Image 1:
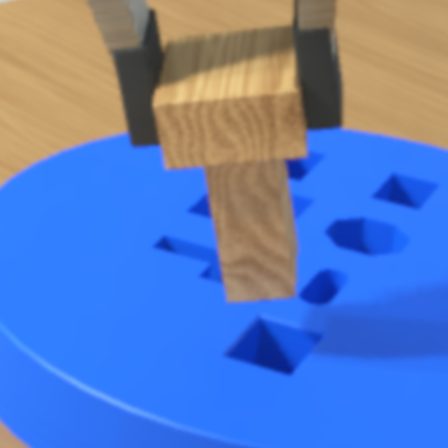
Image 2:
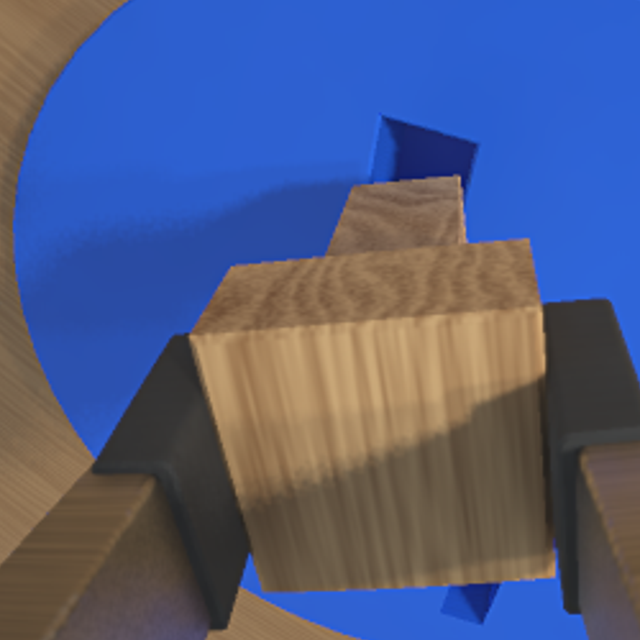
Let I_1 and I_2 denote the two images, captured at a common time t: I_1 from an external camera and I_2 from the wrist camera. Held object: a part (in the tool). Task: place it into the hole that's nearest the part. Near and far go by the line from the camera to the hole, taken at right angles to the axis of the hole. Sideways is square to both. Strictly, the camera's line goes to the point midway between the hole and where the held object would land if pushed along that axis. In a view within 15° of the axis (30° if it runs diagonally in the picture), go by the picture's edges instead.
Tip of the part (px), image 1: (263, 275)
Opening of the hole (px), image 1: (275, 344)
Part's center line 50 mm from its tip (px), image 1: (239, 129)
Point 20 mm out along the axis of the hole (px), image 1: (281, 284)
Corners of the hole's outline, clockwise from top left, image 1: (260, 315), (324, 333), (290, 374), (225, 355)
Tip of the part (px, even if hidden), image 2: (415, 248)
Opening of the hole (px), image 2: (414, 190)
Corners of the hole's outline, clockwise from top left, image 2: (380, 117), (475, 145), (447, 259), (359, 232)
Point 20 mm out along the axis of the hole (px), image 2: (388, 236)
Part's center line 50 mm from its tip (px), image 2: (396, 380)
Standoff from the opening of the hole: 21.2 mm
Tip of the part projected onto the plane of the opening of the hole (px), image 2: (441, 199)
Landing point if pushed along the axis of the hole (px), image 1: (257, 338)
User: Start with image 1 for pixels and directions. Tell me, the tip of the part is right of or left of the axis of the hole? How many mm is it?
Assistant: Left, 5.6 mm
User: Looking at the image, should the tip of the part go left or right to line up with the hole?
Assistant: Right
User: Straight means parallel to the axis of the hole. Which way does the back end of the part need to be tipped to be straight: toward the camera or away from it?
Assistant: The back end needs to be tipped away from the camera.
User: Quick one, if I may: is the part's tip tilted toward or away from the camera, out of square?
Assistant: Away
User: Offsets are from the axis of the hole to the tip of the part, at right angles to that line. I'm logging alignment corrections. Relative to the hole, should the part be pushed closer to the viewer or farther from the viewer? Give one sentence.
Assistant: It should be pushed closer to the viewer.
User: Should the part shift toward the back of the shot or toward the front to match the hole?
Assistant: Toward the front
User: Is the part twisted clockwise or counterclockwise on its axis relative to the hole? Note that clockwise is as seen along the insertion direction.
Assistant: Counterclockwise
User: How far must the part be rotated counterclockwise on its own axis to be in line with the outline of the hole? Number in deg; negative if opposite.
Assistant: -19
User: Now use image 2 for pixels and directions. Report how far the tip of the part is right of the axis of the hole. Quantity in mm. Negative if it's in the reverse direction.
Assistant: 5.8
